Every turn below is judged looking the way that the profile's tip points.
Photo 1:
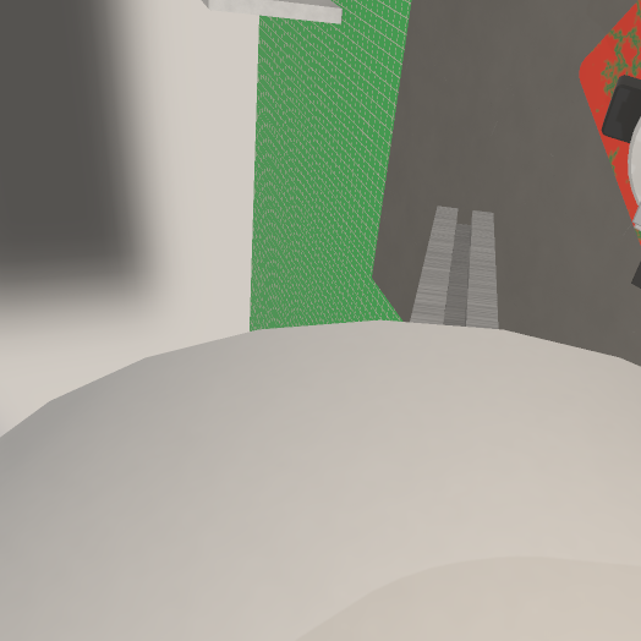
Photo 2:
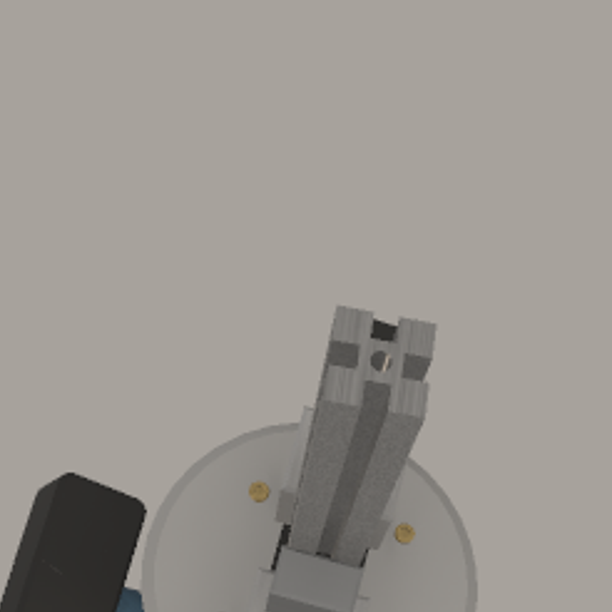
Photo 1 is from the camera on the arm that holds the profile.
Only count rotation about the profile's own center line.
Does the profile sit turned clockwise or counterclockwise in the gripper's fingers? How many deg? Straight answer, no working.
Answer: 7° clockwise

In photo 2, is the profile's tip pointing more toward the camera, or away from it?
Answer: Toward
